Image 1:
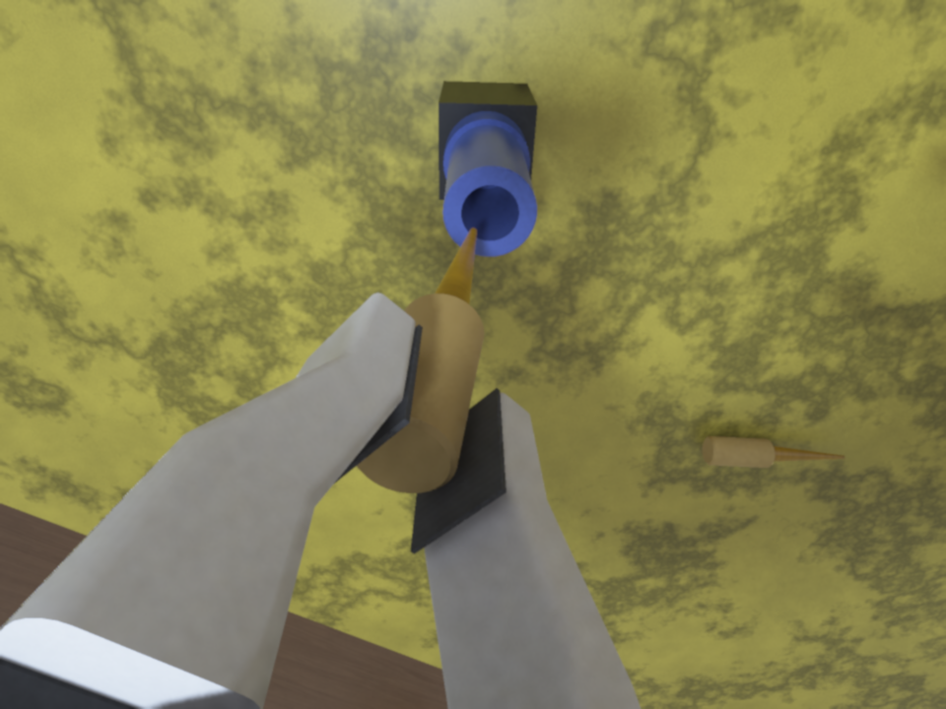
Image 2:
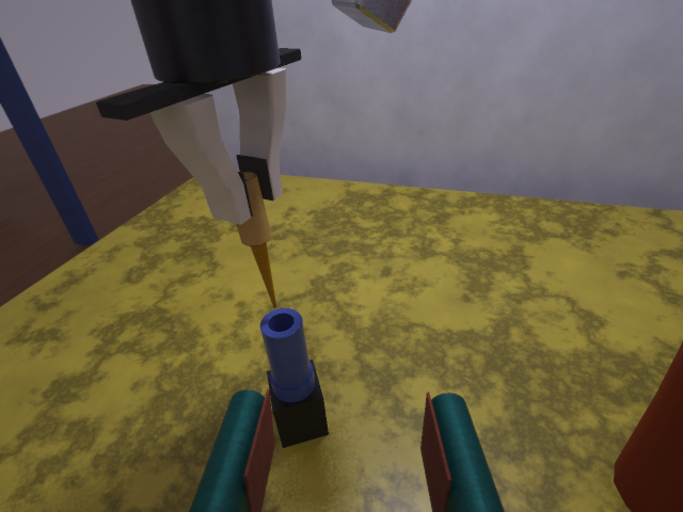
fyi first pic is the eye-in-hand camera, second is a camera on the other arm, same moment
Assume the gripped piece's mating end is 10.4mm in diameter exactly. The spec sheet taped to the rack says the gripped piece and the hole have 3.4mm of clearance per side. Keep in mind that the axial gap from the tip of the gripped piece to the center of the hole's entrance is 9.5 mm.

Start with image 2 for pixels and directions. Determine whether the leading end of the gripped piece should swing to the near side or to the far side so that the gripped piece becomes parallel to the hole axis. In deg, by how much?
far side, 8°
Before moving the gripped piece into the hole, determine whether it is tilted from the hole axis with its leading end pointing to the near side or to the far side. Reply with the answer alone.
near side
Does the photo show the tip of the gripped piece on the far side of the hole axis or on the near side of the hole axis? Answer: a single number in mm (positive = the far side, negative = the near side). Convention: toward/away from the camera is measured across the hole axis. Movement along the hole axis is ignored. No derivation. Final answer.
5
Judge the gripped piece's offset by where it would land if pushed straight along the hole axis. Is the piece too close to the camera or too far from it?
Too far
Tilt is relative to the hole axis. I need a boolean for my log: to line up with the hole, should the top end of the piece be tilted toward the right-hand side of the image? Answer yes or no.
yes
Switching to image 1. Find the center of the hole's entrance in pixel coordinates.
(490, 213)
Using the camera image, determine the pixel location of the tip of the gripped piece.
(473, 231)
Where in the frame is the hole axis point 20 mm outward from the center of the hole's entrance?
(491, 240)
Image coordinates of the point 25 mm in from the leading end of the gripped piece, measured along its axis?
(460, 273)
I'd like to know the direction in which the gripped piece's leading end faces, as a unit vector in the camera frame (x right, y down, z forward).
[0.13, -0.59, 0.80]
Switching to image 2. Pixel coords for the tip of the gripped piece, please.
(275, 307)
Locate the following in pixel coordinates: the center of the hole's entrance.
(281, 322)
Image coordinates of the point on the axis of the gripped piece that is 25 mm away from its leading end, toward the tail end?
(266, 274)
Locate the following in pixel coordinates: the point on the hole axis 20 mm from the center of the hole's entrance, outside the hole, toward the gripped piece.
(276, 299)
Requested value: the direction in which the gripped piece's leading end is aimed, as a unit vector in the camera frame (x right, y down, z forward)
[0.14, 0.87, 0.47]
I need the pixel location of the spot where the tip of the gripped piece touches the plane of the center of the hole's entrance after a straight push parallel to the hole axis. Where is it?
(277, 317)
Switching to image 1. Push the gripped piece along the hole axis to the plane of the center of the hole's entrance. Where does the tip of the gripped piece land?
(473, 219)
